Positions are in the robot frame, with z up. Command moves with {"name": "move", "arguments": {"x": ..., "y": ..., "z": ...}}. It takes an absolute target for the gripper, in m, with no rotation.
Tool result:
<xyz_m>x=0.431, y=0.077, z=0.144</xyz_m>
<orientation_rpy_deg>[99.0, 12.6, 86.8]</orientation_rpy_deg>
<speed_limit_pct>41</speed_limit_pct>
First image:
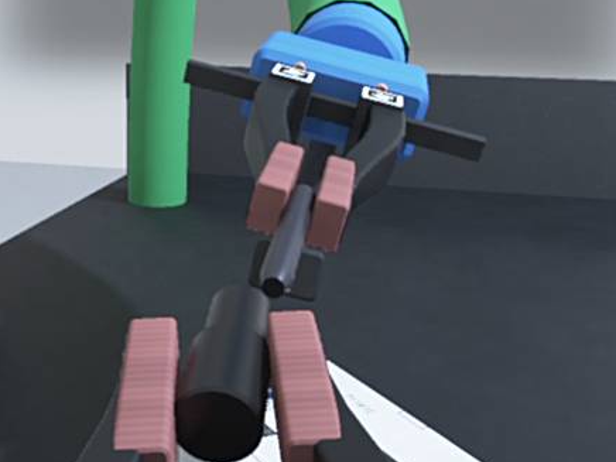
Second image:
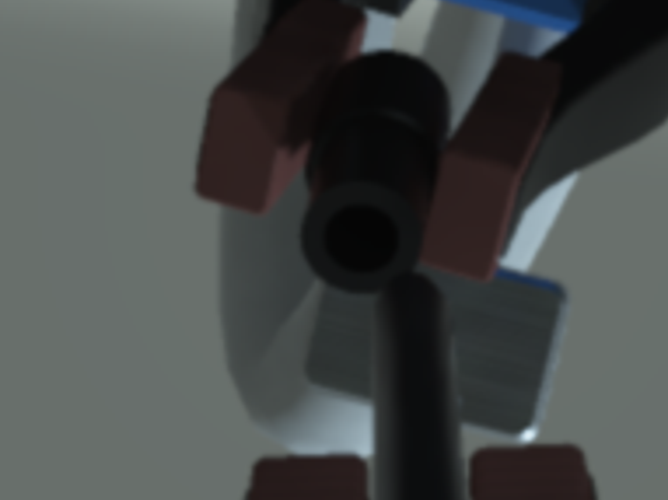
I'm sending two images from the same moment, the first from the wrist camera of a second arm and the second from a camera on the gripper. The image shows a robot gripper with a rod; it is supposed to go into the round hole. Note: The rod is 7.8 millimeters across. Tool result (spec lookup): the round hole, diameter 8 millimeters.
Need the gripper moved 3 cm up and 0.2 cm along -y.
{"name": "move", "arguments": {"x": 0.431, "y": 0.075, "z": 0.174}}
